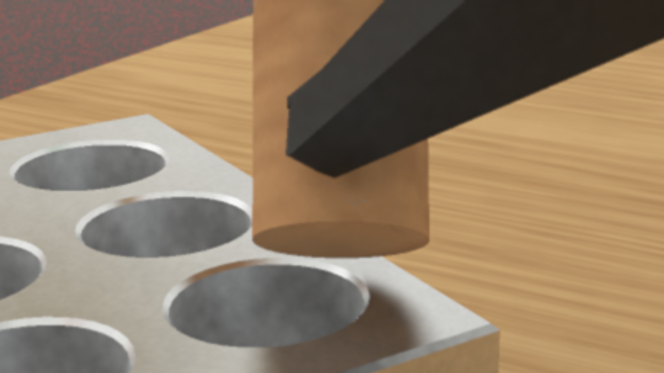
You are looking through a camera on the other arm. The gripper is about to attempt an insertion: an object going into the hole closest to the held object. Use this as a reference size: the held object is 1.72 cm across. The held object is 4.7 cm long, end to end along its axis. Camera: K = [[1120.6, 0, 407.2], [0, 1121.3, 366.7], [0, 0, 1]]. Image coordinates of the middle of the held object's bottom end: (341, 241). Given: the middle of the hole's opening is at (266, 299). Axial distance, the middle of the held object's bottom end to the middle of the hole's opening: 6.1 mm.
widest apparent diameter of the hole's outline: 195 px
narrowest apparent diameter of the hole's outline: 84 px
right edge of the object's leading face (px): (429, 241)
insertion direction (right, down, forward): [0.01, 0.87, 0.49]
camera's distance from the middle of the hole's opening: 11.3 cm
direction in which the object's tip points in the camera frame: [0.01, 1.00, -0.10]
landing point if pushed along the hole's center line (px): (343, 298)
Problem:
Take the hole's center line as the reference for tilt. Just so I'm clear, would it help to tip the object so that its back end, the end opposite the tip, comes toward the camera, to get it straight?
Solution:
Yes
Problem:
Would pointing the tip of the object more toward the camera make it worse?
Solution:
Yes
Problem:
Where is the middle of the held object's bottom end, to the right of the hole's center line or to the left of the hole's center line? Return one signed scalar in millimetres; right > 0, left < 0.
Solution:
8
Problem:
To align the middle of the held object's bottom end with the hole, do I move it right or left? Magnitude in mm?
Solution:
left, 8 mm
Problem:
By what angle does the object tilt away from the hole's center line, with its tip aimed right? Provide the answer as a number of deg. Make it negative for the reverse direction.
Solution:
-3
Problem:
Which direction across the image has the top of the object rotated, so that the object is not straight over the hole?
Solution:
Right
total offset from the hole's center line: 8 mm
